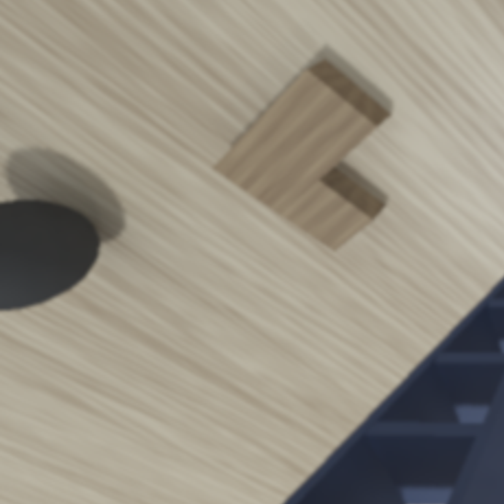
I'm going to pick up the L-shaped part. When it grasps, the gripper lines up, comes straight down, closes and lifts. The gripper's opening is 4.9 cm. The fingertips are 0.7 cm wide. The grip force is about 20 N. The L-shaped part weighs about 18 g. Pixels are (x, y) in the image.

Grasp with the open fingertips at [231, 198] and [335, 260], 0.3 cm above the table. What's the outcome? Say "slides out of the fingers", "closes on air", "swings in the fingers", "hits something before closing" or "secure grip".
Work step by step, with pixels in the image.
Way in: clear.
Between the pads: nothing. They close 1.1 cm to the side of it.
Answer: closes on air
